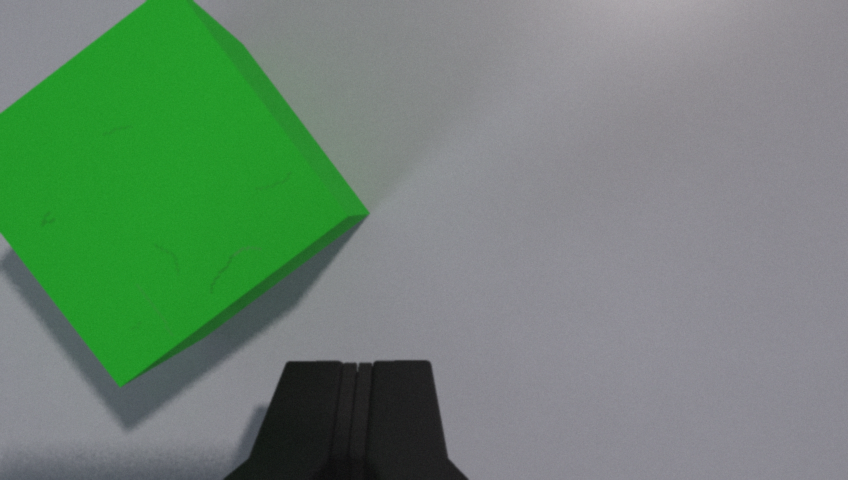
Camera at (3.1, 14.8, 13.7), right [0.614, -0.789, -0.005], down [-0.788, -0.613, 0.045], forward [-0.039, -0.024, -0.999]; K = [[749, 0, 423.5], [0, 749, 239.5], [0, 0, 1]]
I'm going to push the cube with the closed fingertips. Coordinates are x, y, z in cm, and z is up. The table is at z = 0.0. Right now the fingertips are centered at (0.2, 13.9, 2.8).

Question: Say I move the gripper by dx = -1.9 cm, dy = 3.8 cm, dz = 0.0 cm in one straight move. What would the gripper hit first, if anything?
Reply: The cube

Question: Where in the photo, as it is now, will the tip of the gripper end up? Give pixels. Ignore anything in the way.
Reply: (79, 342)

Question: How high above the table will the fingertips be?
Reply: 2.8 cm

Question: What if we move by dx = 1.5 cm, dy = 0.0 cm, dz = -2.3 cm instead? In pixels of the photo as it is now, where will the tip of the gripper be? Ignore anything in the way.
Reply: (425, 297)

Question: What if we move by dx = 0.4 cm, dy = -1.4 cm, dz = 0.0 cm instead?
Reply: (449, 435)

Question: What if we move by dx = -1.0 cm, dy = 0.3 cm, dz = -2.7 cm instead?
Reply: (325, 395)
